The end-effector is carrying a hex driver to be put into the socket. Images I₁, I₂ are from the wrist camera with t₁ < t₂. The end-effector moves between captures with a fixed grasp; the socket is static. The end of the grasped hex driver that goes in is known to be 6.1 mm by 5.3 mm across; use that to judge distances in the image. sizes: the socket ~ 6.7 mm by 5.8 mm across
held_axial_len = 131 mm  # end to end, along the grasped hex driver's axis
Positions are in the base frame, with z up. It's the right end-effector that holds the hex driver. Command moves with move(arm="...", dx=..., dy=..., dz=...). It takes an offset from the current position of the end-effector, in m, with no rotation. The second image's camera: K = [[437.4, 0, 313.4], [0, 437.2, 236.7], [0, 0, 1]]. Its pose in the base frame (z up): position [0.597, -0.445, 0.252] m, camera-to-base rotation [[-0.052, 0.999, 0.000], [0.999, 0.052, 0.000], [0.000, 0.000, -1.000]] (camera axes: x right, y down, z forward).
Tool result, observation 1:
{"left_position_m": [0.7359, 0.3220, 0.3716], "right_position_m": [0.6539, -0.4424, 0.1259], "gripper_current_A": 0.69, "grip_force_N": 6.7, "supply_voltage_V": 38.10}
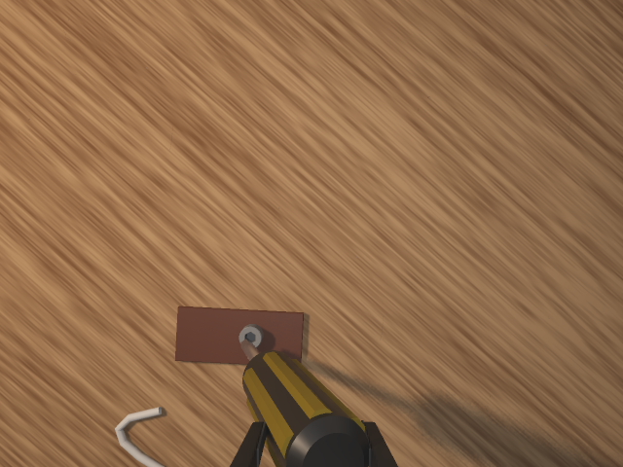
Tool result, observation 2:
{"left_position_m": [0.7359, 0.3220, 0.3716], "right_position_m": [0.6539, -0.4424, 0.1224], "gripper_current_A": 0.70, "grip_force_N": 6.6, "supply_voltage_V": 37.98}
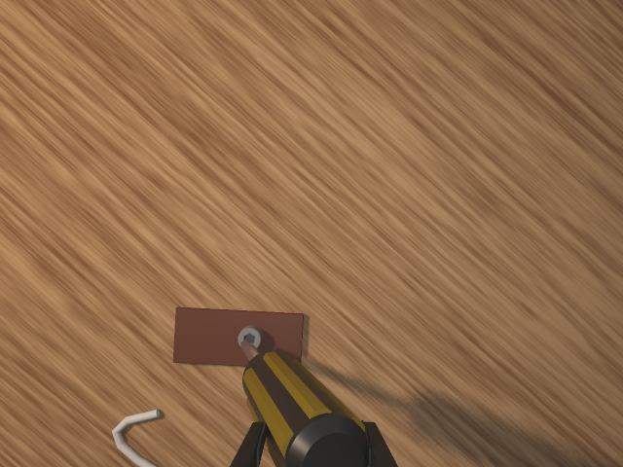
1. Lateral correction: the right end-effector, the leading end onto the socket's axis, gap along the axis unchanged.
move(arm="right", dx=-0.0006, dy=0.0005, dz=0.0000)

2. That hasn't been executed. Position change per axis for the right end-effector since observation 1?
[0.0000, 0.0000, -0.0035]

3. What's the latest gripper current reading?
0.70 A
